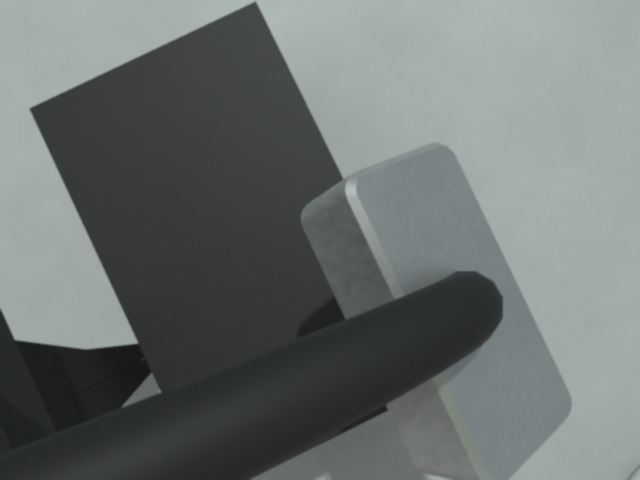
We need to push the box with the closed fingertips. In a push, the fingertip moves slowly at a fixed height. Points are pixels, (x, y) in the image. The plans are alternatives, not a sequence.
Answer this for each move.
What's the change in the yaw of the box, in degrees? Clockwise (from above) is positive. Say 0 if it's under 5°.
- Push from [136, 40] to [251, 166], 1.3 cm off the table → 8
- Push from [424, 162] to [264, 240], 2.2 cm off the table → 0
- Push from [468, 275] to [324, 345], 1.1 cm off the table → 21
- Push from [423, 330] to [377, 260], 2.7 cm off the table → 0
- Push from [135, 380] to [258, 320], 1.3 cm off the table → -15
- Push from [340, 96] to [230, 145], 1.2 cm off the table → -20
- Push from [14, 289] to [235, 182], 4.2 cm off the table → 23
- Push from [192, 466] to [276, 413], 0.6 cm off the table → -13
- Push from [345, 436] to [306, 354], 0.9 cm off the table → 0
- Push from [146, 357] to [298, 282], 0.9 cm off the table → -19
